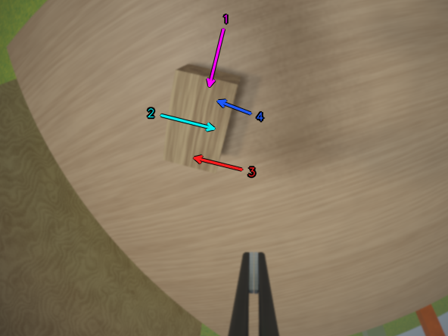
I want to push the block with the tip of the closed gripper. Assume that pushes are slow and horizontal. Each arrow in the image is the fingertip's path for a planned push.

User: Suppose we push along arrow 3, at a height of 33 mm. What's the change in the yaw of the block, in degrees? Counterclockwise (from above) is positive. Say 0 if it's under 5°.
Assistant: -25
